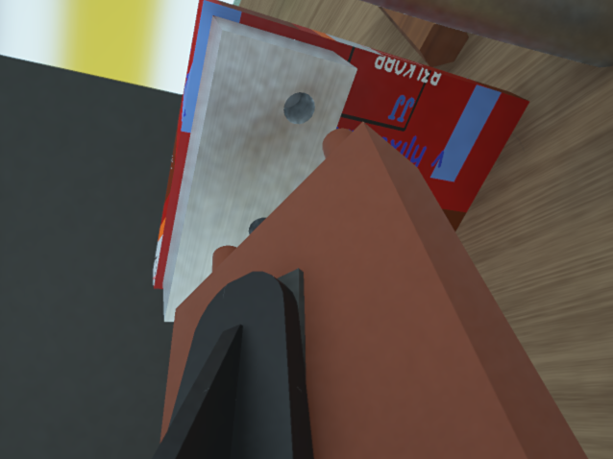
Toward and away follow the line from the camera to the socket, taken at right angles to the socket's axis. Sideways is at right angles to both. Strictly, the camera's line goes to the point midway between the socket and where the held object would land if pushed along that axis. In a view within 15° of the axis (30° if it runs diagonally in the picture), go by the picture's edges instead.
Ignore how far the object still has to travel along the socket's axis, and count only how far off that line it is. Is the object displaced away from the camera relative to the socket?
No
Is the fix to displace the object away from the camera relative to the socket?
Yes
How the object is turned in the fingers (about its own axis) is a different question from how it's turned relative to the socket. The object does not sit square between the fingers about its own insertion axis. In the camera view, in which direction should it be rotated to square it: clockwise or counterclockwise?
Clockwise
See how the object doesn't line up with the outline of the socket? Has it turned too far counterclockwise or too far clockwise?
clockwise
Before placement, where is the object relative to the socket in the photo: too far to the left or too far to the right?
It's too far to the left.
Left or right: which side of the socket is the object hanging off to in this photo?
left
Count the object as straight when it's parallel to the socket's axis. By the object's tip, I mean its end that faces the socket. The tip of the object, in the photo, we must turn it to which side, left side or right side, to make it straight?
left
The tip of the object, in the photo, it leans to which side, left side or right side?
right
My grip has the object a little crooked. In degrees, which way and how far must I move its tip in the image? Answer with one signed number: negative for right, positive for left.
10°
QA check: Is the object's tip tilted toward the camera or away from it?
The tip is tilted 3° toward the camera.
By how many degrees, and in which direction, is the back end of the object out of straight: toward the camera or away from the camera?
3°, away from the camera
